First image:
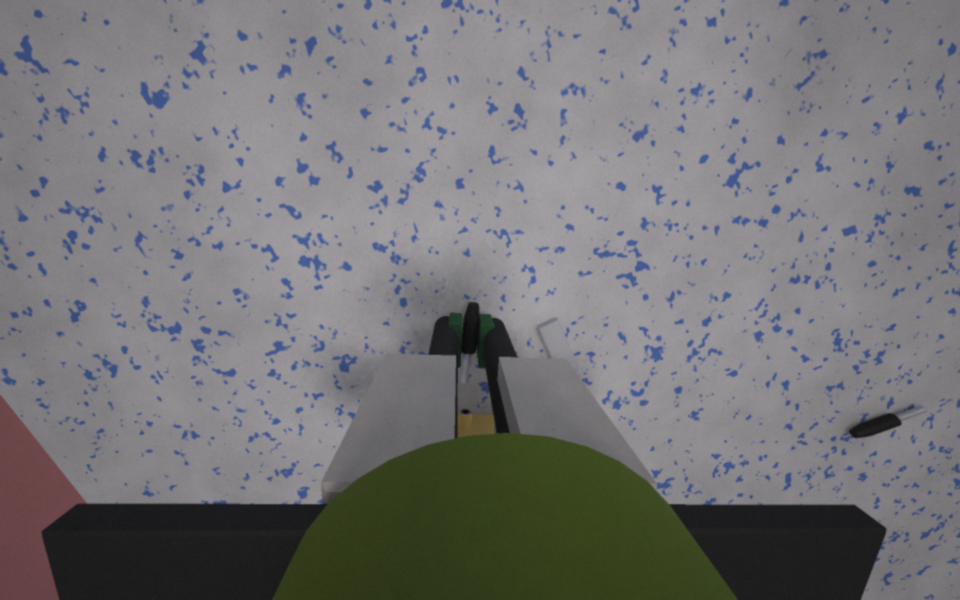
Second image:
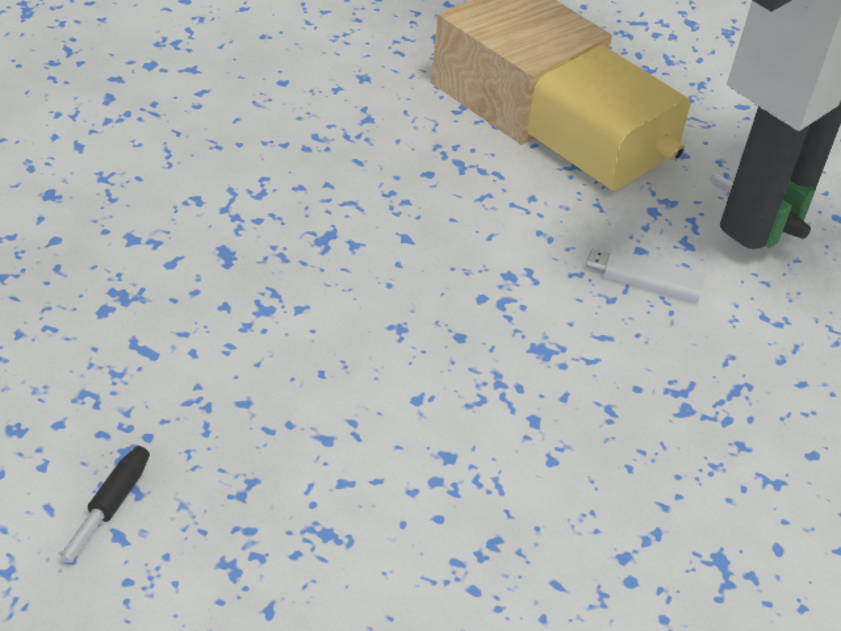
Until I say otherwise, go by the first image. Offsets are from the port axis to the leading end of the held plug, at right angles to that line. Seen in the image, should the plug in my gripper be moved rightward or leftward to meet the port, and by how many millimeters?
Rightward, 1.2 mm
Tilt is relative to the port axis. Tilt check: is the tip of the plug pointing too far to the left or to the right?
left
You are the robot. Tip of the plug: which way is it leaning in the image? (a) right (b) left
b
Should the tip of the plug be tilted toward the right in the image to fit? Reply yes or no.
yes
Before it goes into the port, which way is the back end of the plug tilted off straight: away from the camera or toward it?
The back end is tilted 6° toward the camera.
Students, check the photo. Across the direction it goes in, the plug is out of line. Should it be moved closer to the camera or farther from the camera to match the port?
Closer
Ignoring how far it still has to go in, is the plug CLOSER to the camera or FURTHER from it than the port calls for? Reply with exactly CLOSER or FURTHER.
FURTHER
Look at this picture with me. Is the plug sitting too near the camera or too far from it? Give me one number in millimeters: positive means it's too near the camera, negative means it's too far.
-2.0 mm
